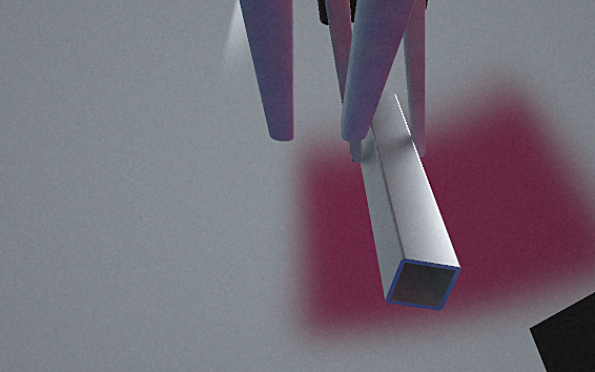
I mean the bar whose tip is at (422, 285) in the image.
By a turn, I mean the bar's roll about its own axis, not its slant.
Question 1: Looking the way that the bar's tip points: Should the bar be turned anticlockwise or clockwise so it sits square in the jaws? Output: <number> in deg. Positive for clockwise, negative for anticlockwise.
+17.6
